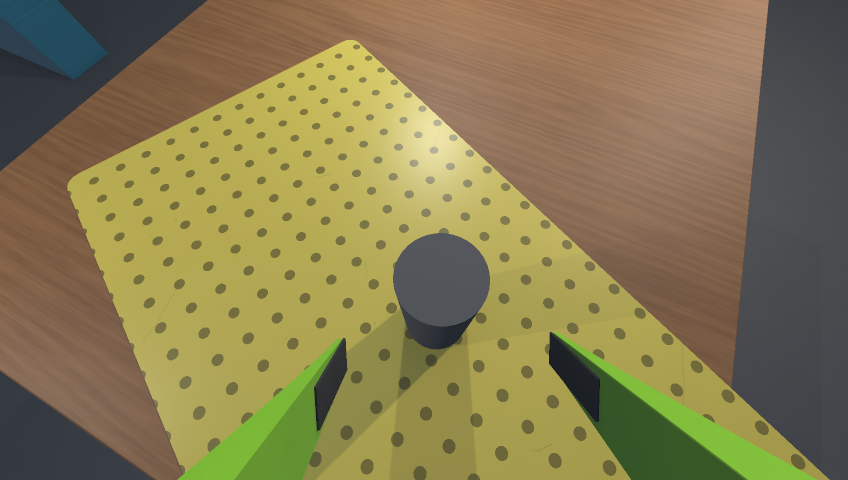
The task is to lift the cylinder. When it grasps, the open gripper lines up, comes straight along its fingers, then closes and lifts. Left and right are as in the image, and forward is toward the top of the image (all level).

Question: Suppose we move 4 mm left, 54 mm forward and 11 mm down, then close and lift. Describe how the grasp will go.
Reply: It's held firmly, and lifts cleanly.
